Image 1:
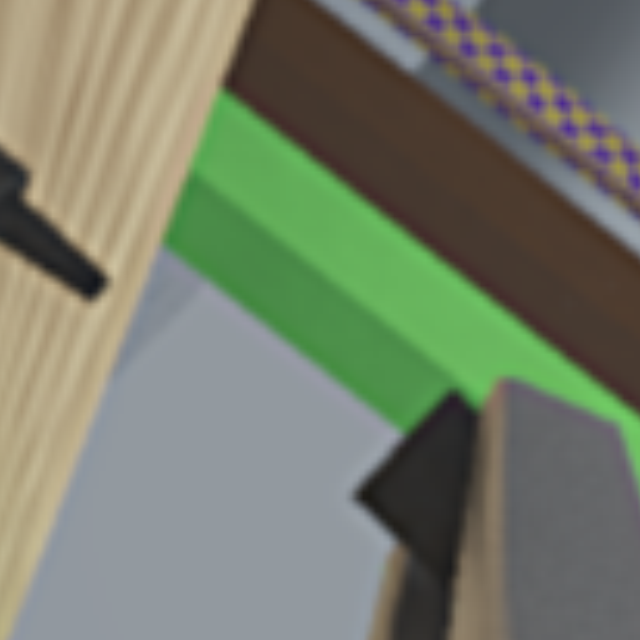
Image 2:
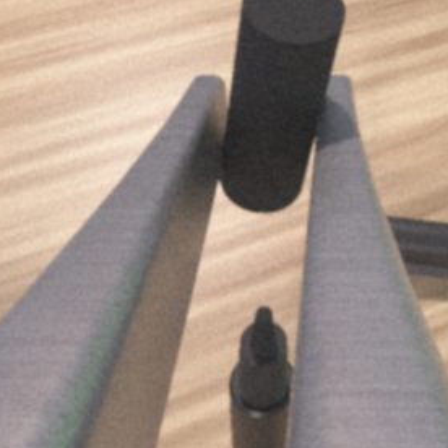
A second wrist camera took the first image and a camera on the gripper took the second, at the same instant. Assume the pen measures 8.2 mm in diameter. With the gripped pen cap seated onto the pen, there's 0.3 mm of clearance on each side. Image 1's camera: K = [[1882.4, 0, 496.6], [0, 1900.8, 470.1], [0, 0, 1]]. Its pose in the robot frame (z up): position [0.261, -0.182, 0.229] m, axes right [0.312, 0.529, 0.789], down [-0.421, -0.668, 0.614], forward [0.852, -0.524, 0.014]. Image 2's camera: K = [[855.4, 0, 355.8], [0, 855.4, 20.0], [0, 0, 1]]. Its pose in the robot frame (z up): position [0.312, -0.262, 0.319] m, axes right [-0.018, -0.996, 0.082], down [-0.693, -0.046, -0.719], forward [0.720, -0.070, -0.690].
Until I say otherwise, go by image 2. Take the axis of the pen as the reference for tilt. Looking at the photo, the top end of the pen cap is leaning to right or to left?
right
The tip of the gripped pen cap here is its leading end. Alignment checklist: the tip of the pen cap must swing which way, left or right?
right
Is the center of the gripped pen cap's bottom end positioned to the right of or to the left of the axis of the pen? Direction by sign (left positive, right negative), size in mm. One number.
0.6
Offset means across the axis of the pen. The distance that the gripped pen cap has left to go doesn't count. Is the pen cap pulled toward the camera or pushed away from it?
pushed
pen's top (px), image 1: x=101, y=291
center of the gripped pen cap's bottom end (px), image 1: x=400, y=440
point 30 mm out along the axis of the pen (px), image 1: x=434, y=552
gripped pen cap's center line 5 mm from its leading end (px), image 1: x=449, y=486
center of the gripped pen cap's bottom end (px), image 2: x=261, y=178
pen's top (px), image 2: x=263, y=313
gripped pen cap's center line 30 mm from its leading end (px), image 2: x=291, y=19
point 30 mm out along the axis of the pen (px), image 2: x=265, y=194
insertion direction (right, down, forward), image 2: [-0.08, 0.72, 0.69]
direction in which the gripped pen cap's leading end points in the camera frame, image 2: [-0.19, 0.71, 0.68]
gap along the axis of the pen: 23.0 mm
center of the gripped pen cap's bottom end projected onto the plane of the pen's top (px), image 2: x=260, y=268
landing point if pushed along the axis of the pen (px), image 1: x=155, y=248
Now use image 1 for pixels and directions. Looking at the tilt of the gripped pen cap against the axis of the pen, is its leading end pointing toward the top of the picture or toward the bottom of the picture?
up
